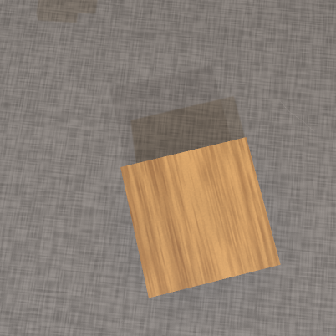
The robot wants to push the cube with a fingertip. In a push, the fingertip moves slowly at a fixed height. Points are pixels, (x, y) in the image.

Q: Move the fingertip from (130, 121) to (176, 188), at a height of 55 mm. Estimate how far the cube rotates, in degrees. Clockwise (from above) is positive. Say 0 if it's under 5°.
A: 0
